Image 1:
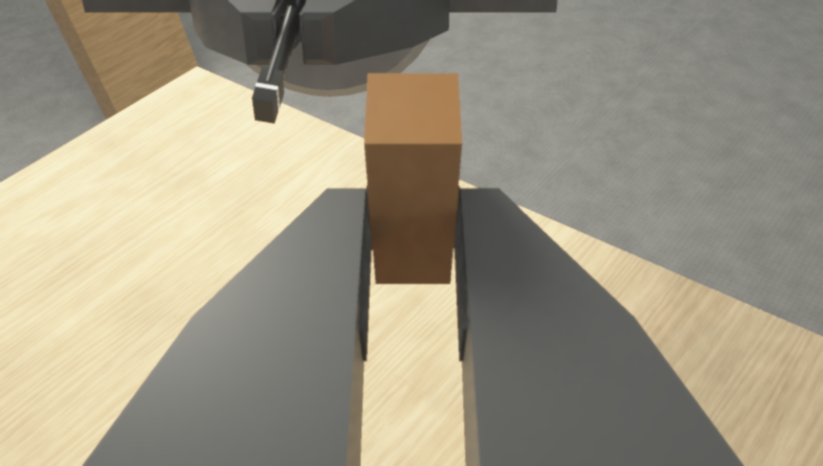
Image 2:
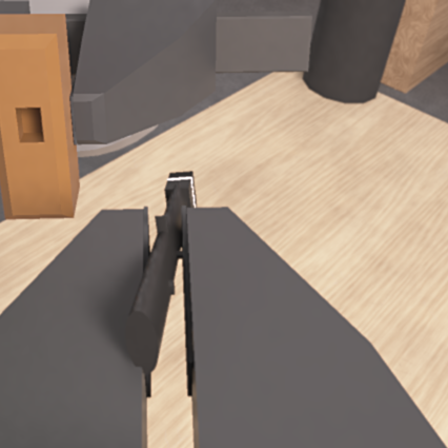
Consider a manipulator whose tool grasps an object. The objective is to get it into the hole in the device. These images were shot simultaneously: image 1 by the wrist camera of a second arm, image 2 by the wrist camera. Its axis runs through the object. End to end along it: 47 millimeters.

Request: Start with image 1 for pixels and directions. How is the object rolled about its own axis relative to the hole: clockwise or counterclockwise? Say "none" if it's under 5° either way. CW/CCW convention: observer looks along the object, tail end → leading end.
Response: Counterclockwise
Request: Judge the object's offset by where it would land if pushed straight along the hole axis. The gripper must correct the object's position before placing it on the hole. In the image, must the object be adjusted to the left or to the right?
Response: To the right
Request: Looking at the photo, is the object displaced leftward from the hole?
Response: Yes
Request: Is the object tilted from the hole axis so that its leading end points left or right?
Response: Left
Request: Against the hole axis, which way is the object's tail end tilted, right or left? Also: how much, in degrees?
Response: Right, 7°
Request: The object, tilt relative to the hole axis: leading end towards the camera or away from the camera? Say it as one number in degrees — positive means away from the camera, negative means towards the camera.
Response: 5
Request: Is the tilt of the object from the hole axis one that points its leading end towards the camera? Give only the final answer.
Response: No
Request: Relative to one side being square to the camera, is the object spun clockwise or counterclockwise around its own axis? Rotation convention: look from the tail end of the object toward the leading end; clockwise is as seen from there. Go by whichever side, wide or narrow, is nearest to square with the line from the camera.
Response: Clockwise
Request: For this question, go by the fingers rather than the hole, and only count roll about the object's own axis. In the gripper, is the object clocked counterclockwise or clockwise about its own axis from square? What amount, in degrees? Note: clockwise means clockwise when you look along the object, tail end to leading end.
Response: Counterclockwise, 6°
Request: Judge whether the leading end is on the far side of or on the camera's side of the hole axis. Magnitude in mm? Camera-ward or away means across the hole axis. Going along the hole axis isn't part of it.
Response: Far side, 11 mm
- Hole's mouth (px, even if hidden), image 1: [409, 138]
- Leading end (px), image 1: [263, 112]
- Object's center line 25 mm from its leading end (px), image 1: [293, 19]
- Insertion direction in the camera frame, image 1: [0.00, 0.81, -0.59]
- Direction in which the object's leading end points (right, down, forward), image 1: [-0.13, 0.84, -0.53]
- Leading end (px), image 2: [183, 188]
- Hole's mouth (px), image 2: [29, 125]
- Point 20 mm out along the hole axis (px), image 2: [11, 173]
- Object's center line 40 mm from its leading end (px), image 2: [151, 310]
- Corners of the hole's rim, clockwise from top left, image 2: [15, 108], [40, 107], [43, 142], [19, 143]
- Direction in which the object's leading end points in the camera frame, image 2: [0.09, -0.44, 0.89]
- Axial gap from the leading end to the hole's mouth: 13 mm
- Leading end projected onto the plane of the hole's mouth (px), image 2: [181, 156]
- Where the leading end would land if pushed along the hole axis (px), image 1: [253, 164]
